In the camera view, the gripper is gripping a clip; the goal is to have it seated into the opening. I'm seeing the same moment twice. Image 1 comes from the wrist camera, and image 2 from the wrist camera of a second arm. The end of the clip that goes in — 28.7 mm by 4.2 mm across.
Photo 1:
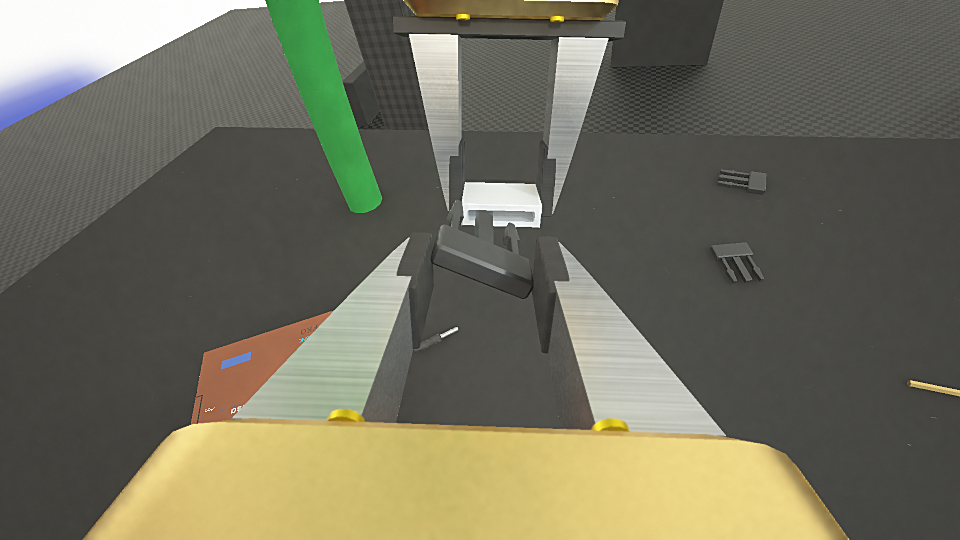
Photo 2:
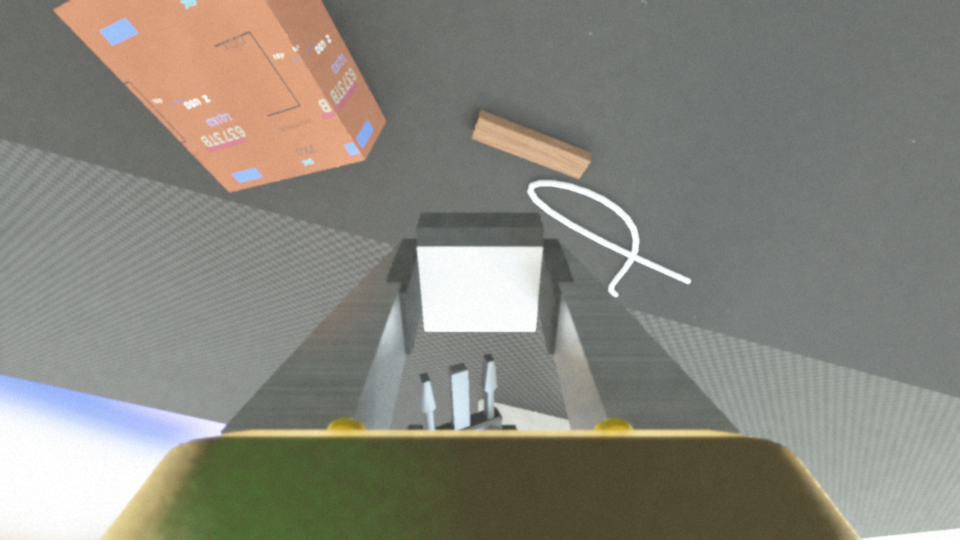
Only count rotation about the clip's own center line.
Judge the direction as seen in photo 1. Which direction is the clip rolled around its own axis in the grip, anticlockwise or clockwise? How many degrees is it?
Clockwise, 23 deg
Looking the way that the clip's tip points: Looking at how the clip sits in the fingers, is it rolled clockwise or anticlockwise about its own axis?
Clockwise
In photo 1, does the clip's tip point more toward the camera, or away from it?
Away
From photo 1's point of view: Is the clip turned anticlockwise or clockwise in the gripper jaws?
Clockwise
